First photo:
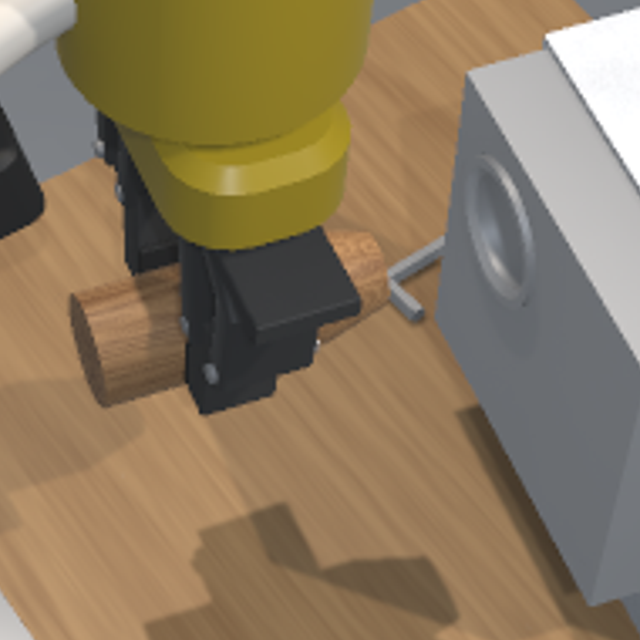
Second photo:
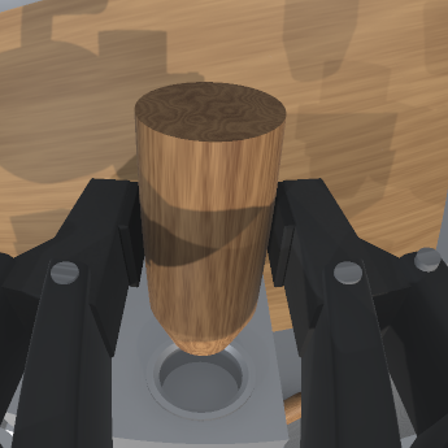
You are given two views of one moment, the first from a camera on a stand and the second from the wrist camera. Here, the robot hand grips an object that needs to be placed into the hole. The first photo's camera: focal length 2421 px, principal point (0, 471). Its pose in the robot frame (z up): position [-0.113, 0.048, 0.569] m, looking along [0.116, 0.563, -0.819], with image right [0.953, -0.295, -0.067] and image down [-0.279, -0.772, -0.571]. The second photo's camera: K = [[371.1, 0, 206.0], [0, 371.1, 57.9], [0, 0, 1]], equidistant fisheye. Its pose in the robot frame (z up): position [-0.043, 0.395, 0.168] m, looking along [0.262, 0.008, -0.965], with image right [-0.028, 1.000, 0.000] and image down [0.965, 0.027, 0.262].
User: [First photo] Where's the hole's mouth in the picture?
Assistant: (494, 233)
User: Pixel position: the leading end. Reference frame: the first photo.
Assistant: (374, 268)
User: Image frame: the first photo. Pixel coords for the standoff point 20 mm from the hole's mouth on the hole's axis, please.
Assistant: (419, 254)
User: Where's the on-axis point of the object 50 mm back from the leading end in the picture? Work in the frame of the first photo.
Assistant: (183, 323)
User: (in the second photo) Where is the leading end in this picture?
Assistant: (202, 330)
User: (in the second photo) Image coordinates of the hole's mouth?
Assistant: (201, 373)
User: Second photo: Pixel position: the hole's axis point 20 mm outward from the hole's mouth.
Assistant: (202, 348)
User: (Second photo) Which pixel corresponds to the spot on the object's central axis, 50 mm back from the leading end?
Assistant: (206, 208)
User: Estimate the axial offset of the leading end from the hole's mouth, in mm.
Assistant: 32 mm
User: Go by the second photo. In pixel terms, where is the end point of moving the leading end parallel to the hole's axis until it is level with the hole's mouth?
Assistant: (200, 373)
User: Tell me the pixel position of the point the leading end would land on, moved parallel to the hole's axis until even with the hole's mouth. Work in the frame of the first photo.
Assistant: (494, 234)
